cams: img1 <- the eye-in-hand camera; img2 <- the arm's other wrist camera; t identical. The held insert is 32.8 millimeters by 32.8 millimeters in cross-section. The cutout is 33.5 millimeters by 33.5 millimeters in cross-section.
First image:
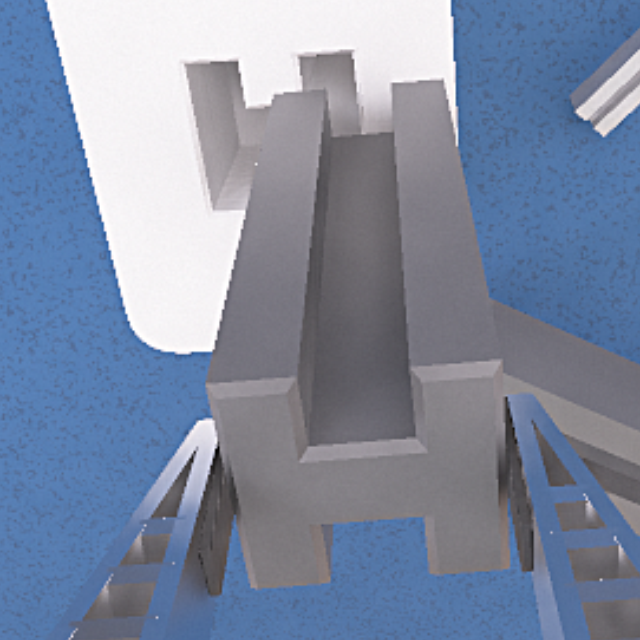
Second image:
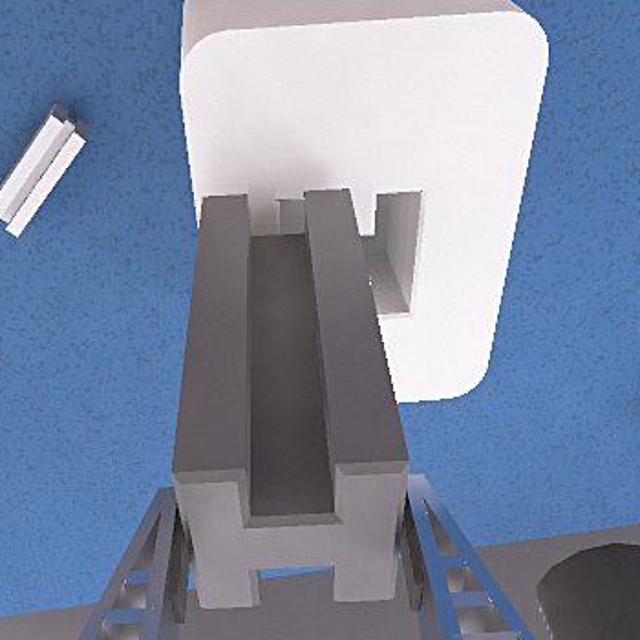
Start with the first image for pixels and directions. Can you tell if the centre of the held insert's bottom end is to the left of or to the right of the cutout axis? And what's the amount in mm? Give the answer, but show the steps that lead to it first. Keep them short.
Tip at (366, 159), cutout at (278, 137)
Gap along the axis ≈ 2.7 mm
Pushed straight in, it lands at (367, 154)
Its miss has a component of 89.9 px to the right
Scale that way ≈ 4.93 px/mm
Offset = 89.9 / 4.93 = 18.2 mm
So: 18.2 mm right

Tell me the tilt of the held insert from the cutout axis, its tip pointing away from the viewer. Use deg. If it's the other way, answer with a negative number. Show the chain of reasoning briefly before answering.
Tip at (366, 159)
50 mm back along its center line: (367, 302)
If it were straight, that would be at (348, 303)
The difference has a component of 4.6 px toward the viewer
At about 5.4 px/mm, that's 4.6 / 5.4 = 0.9 mm
Its back end leans asin(0.9 / 50) = 1° that way, so its tip points away from the viewer
So: 1

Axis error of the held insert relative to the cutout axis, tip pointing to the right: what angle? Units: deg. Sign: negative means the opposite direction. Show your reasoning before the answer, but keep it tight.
Tip at (366, 159)
50 mm back along its center line: (367, 302)
If it were straight, that would be at (348, 303)
The difference has a component of 18.0 px to the right
At about 6.5 px/mm, that's 18.0 / 6.5 = 2.8 mm
Its back end leans asin(2.8 / 50) = 3° that way, so its tip points to the left
So: -3

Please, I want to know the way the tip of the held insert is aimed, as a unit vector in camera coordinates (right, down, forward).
[-0.02, -0.46, 0.89]

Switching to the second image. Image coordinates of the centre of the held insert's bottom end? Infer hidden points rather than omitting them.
(279, 256)

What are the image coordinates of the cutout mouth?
(349, 262)

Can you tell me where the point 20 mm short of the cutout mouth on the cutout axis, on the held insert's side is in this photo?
(363, 307)

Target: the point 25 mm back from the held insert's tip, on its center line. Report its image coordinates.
(282, 314)

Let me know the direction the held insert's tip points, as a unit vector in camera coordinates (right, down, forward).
[-0.03, -0.70, 0.72]

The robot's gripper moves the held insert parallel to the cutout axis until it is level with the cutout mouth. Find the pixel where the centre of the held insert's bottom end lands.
(278, 250)

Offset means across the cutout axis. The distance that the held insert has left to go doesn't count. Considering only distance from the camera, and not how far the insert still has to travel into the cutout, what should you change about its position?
Move it farther from the camera

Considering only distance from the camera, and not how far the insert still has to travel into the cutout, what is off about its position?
It is too close to the camera

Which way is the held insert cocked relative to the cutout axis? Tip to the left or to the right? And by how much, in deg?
3 degrees right

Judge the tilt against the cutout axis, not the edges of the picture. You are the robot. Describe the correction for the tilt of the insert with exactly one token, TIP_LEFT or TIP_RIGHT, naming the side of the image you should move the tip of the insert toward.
TIP_LEFT
